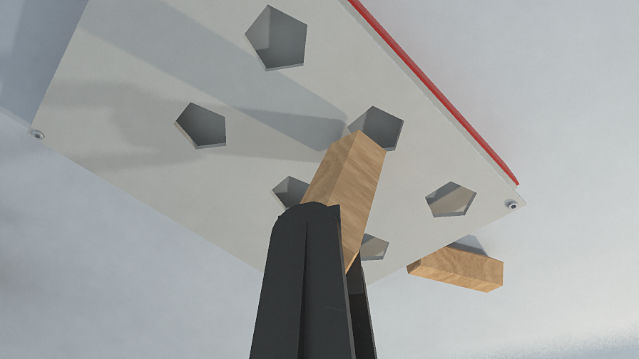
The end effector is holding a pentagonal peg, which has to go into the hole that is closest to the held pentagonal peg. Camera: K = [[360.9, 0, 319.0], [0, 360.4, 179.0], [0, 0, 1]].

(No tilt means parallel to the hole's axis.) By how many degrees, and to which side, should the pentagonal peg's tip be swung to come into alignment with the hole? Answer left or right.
12 degrees, left

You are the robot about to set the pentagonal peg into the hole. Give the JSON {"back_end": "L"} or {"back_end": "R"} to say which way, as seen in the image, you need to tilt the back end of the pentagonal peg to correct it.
{"back_end": "R"}

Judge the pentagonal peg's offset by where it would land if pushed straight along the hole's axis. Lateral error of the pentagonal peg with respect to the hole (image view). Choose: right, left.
Left

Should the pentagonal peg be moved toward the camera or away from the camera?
toward the camera

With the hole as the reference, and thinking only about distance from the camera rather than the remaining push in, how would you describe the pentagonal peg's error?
Further from the camera than the target

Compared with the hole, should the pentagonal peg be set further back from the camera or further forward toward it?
Further forward

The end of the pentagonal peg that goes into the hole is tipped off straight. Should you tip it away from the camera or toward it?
toward

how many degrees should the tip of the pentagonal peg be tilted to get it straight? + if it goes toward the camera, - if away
+4°

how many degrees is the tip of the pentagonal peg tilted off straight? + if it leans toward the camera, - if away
-4°

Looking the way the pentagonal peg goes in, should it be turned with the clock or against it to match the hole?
Against it
